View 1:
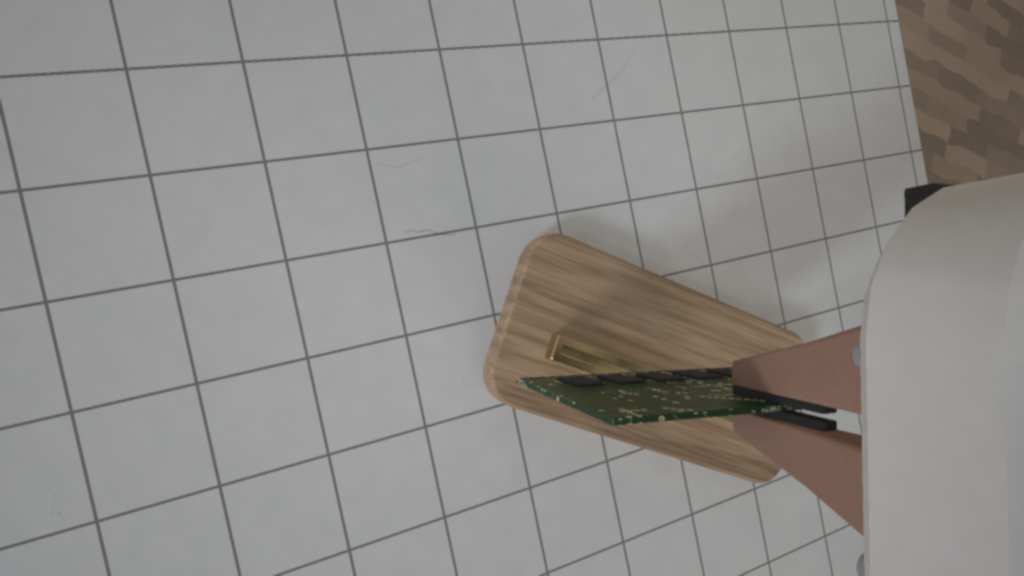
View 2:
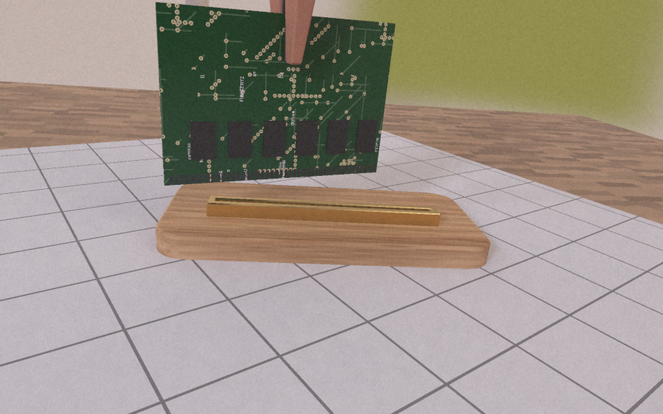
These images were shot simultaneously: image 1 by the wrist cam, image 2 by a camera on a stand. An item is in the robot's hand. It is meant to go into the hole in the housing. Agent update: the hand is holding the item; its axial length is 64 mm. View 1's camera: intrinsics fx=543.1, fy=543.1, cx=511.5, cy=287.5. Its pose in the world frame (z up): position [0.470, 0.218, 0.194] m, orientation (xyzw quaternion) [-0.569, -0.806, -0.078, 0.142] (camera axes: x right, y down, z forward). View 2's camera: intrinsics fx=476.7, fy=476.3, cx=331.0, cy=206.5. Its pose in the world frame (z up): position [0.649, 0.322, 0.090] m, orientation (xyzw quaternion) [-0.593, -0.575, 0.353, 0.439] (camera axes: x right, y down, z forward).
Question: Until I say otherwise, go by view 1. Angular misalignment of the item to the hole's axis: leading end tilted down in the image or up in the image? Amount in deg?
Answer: up, 1°
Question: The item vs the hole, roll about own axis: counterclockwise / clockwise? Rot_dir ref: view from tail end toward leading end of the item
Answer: counterclockwise
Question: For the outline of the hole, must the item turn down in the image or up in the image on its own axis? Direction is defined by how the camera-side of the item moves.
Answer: up
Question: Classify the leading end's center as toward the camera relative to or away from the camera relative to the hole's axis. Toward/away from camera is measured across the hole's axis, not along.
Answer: toward
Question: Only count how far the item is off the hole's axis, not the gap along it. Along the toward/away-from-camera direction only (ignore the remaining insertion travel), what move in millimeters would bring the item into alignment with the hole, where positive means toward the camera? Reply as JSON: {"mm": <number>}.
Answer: {"mm": -20.3}
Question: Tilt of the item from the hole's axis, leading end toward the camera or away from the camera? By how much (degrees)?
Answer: 0°
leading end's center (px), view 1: (640, 373)
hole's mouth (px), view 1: (669, 387)
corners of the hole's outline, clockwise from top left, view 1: (566, 346), (762, 416), (760, 423), (564, 354)
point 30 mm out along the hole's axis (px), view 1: (723, 399)
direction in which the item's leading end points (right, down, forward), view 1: [-0.31, 0.02, 0.95]
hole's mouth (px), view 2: (326, 204)
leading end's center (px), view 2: (279, 177)
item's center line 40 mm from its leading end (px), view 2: (284, 80)
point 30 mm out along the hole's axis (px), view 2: (332, 136)
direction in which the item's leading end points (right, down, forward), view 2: [-0.09, 0.92, 0.38]
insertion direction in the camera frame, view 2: [-0.09, 0.93, 0.36]
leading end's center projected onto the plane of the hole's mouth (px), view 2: (278, 202)
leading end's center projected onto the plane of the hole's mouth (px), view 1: (625, 370)
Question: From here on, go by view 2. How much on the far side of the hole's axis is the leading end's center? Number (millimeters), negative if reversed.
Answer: -0.8
